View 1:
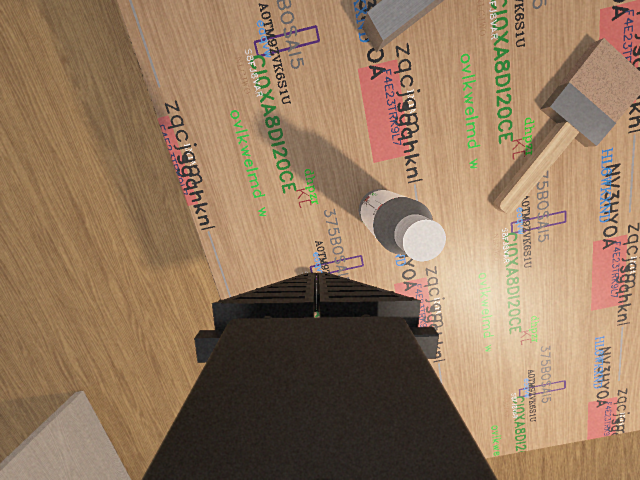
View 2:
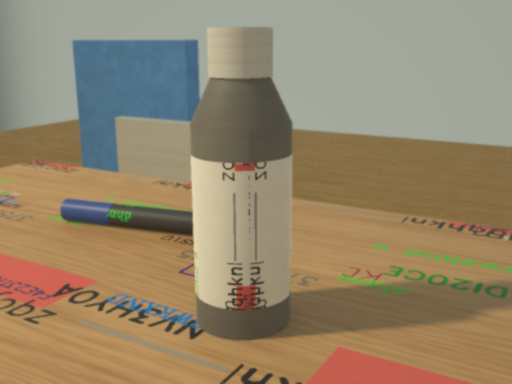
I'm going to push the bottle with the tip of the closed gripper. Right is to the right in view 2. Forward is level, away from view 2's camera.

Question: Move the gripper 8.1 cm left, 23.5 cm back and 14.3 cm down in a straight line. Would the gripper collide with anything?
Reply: Yes.
